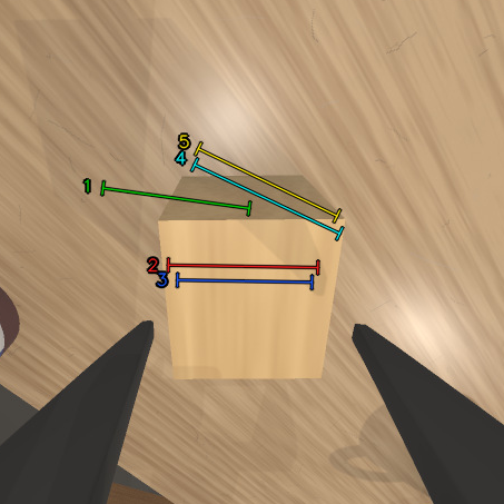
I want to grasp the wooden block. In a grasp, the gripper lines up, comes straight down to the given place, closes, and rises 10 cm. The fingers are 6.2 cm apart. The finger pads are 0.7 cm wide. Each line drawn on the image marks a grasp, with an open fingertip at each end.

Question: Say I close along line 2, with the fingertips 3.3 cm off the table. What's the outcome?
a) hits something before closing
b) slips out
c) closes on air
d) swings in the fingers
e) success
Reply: e
